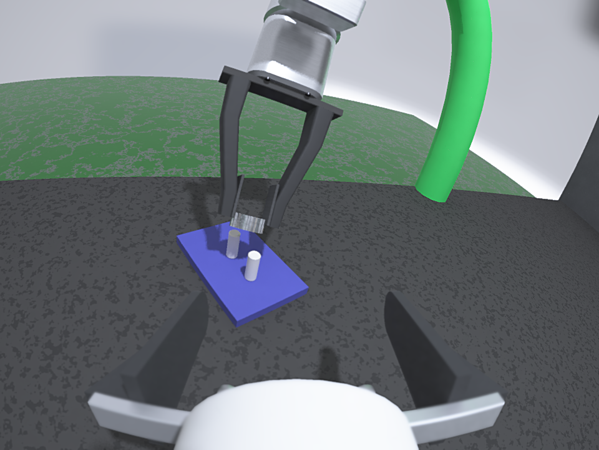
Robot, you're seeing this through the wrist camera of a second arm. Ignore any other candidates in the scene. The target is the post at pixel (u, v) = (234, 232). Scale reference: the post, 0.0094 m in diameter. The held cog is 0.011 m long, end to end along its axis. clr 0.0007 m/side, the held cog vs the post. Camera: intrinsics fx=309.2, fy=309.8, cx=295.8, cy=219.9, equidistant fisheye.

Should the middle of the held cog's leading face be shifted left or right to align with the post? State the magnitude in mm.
left, 8.0 mm
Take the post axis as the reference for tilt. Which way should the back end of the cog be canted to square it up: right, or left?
It should be canted left.
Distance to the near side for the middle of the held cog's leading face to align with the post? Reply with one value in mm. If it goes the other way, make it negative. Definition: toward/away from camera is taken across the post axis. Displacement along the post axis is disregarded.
-7.5
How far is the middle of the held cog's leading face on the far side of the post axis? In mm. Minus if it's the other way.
-7.5
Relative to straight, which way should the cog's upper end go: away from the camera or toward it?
Its upper end should go toward the camera.
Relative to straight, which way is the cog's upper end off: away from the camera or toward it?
Its upper end is off away from the camera.
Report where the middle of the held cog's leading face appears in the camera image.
(245, 229)
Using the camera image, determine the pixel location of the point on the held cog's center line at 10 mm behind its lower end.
(248, 216)
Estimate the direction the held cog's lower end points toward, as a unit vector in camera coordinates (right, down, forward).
[-0.24, 0.97, -0.02]
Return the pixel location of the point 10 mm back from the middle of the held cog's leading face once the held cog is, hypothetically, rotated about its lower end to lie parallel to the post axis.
(247, 218)
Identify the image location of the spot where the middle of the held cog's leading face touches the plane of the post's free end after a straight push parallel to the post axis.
(243, 239)
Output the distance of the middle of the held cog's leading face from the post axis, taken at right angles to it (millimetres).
11.0 mm
